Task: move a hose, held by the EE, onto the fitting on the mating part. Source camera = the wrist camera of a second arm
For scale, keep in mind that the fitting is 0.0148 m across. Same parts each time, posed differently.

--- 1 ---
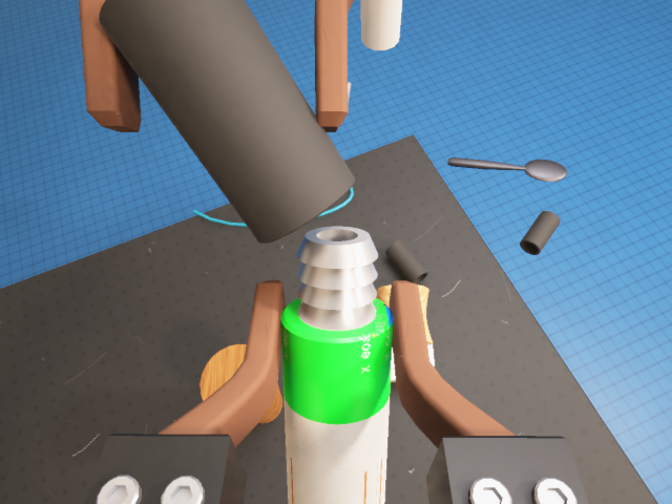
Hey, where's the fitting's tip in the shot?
[337, 235]

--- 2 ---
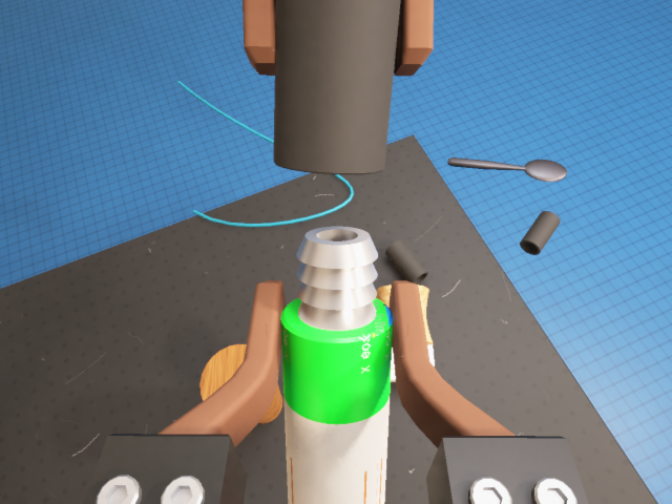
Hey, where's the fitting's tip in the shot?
[337, 235]

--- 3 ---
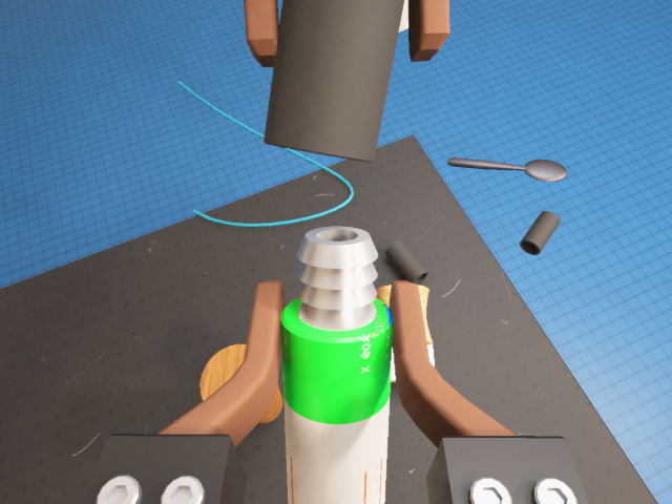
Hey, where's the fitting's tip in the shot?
[337, 235]

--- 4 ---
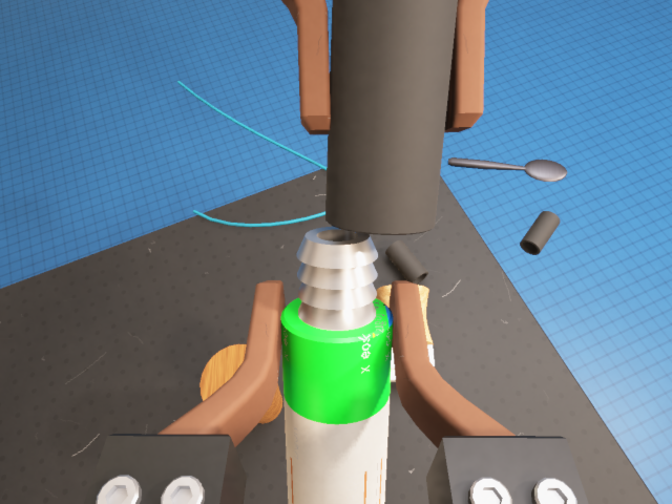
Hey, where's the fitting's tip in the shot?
[337, 235]

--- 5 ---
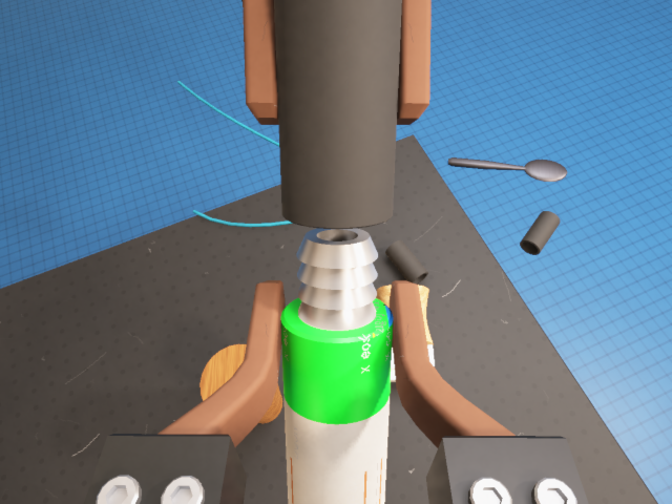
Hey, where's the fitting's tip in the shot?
[337, 235]

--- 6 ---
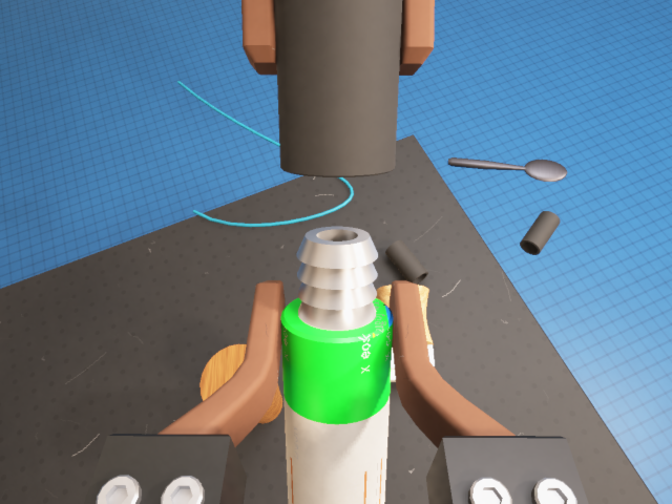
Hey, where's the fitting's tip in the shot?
[337, 235]

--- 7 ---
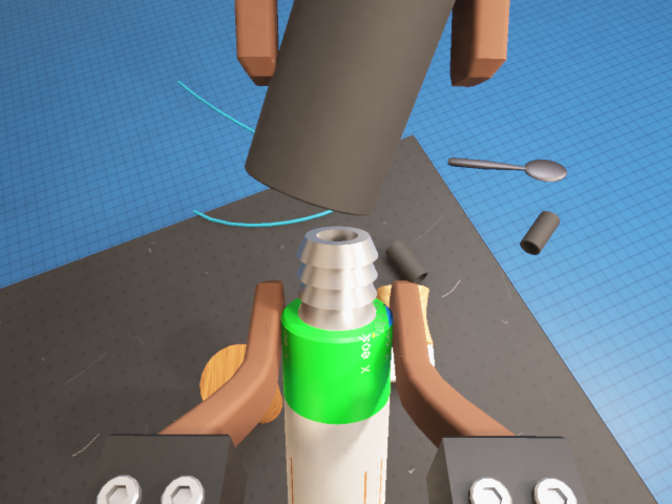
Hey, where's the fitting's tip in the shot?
[337, 235]
